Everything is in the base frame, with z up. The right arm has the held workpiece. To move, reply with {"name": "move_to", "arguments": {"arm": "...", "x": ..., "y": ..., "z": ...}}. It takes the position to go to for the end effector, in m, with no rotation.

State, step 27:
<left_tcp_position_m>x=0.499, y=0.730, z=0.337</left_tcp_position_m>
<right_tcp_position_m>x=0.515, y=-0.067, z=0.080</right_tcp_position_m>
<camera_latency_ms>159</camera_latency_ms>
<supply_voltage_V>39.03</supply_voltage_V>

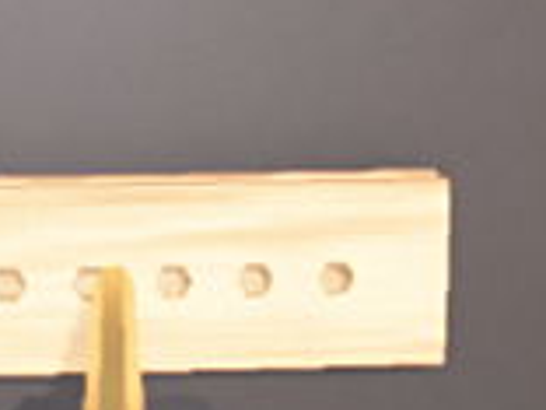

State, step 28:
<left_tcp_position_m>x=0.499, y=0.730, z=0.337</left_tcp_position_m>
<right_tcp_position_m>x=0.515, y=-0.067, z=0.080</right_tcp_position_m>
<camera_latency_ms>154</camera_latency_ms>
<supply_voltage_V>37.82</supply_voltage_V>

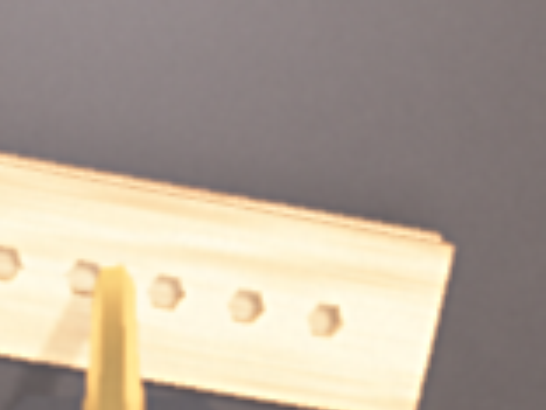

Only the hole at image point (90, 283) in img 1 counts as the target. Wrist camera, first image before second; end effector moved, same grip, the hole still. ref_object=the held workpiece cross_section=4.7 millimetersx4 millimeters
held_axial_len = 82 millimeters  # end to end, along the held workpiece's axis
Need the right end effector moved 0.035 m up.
{"name": "move_to", "arguments": {"arm": "right", "x": 0.515, "y": -0.067, "z": 0.115}}
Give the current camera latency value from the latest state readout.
154 ms
